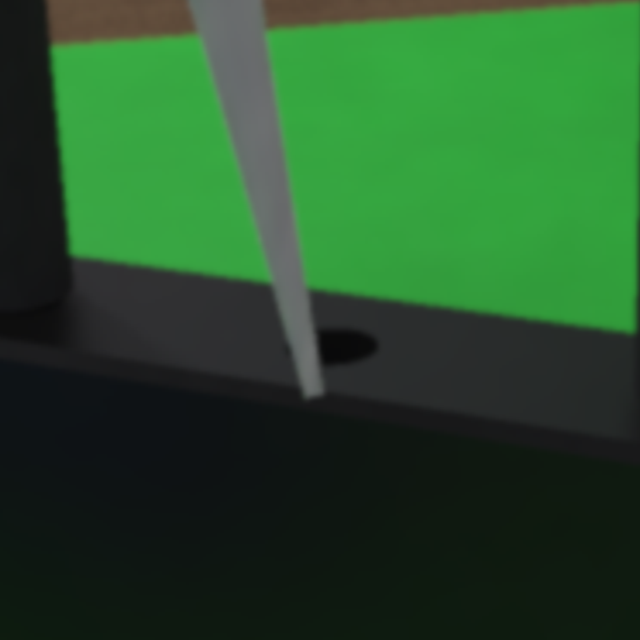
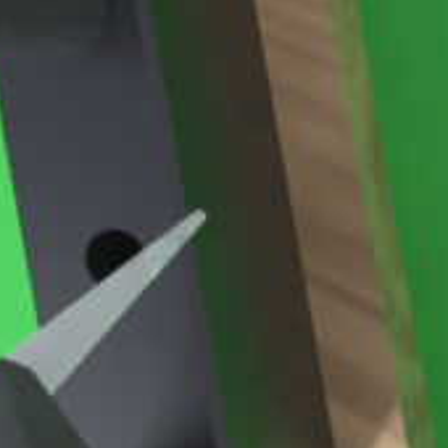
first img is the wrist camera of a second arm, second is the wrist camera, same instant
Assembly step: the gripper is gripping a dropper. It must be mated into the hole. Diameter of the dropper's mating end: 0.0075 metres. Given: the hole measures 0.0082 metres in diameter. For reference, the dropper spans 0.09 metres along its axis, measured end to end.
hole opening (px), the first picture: (332, 346)
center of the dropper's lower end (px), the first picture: (314, 395)
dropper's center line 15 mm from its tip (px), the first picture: (274, 217)
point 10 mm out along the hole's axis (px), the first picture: (327, 240)
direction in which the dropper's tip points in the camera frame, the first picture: [0.22, 0.98, 0.01]
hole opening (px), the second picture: (114, 259)
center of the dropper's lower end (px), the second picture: (200, 215)
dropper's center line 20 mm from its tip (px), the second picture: (112, 296)
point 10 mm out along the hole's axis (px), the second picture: (84, 271)
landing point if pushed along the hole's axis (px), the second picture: (203, 213)
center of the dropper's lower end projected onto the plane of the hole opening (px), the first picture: (315, 410)
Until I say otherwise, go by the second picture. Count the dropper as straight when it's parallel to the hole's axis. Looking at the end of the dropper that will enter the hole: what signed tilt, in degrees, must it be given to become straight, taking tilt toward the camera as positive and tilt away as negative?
-21°
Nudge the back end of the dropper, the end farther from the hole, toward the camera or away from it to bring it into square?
Toward the camera
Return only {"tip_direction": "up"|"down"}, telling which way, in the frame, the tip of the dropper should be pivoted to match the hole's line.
{"tip_direction": "down"}
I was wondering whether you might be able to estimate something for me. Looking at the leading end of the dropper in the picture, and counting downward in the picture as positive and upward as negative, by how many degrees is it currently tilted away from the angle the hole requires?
-16°
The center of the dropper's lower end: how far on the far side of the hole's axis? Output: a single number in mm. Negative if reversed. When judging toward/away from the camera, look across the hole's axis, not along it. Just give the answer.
-13
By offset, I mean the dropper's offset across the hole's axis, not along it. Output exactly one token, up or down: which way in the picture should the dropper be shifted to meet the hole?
down
